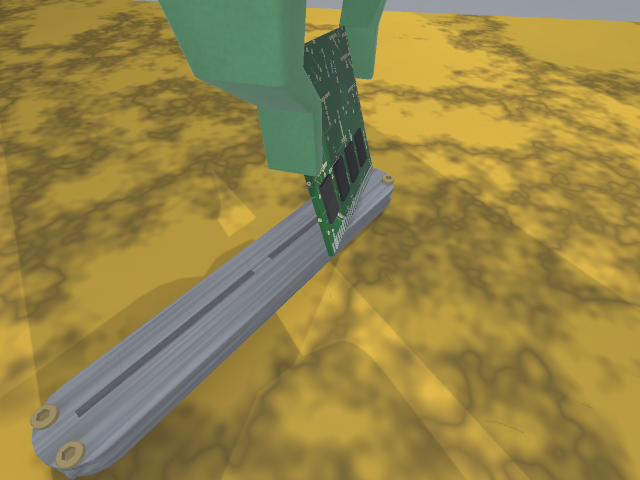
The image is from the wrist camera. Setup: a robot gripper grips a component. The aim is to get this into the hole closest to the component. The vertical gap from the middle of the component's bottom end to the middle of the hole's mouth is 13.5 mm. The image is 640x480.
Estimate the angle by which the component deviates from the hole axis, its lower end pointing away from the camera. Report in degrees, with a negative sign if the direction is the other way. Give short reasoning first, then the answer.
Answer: If it were straight, the component would be seen about 50° from end-on
It's seen about 62° from end-on
Its top leans 62 - 50 = 12° away from the camera, so its lower end points towards the camera
Answer: -12
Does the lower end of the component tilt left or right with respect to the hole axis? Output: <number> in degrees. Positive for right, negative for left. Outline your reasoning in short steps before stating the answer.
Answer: Lower end at [354, 206]
50 mm back along its center line: [322, 68]
If it were straight, that would be at [371, 72]
The difference has a component of 50.0 px left
At about 3.34 px/mm, that's 50.0 / 3.34 = 15.0 mm
Its top leans asin(15.0 / 50) = 17° that way, so its lower end points right
Answer: 17
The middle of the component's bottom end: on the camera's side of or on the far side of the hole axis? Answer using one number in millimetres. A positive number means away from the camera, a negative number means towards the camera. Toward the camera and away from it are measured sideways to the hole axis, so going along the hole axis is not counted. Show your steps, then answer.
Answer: Lower end at [354, 206], hole at [322, 215]
Gap along the axis ≈ 13.5 mm
Pushed straight in, it lands at [351, 231]
Its miss has a component of 14.1 px towards the camera
Scale that way ≈ 1.6 px/mm
Offset = 14.1 / 1.6 = 8.8 mm
Answer: -8.8
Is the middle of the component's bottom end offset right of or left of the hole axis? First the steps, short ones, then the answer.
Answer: Lower end at [354, 206], hole at [322, 215]
Gap along the axis ≈ 13.5 mm
Pushed straight in, it lands at [351, 231]
Its miss has a component of 31.0 px right
Scale that way ≈ 2.37 px/mm
Offset = 31.0 / 2.37 = 13.1 mm
Answer: Right
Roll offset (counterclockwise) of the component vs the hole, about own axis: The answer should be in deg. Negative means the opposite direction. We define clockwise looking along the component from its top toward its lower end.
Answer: 21
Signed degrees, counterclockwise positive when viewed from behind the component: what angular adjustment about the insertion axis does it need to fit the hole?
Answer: -21
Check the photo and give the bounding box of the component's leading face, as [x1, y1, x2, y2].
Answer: [330, 172, 372, 254]
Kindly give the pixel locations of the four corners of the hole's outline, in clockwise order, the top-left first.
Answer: [267, 255], [361, 180], [365, 182], [272, 259]
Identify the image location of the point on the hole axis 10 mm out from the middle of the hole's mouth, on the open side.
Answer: [322, 197]
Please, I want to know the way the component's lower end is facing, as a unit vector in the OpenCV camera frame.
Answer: [0.26, 0.82, 0.52]
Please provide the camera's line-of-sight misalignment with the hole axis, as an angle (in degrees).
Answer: 49 degrees
